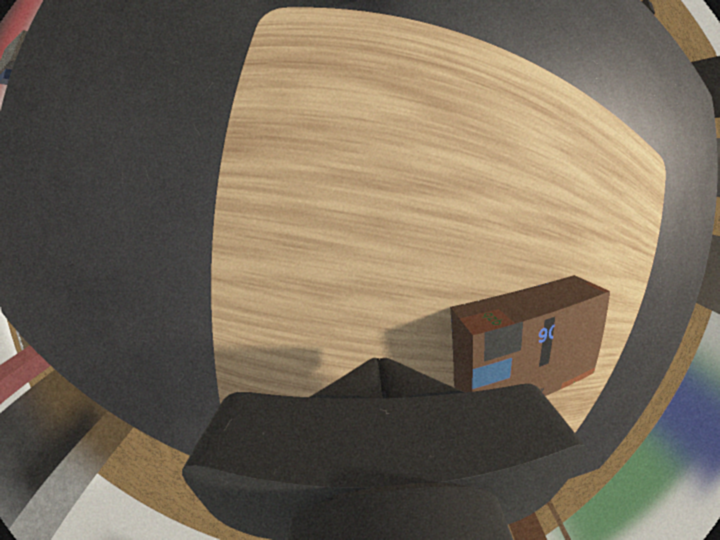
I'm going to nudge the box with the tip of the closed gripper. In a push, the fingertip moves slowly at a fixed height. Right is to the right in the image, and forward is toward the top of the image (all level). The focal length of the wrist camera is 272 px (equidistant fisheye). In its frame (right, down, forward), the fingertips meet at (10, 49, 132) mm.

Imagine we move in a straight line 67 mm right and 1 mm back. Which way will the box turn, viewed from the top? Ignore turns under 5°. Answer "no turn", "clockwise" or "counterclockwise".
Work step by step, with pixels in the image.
The push goes from (378, 366) to (497, 360).
In the image, it goes mostly right.
The center of mass is at (532, 344). Projected to the push's height, it's at (543, 354).
The push's line passes through the center of mass.
Pushing right, through the center of mass, slides it with almost no turn.
Answer: no turn

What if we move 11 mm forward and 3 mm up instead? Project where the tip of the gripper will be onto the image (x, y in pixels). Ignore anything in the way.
(379, 351)

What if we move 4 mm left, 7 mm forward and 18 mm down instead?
(370, 338)

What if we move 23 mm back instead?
(377, 400)

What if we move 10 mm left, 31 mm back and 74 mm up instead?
(358, 532)
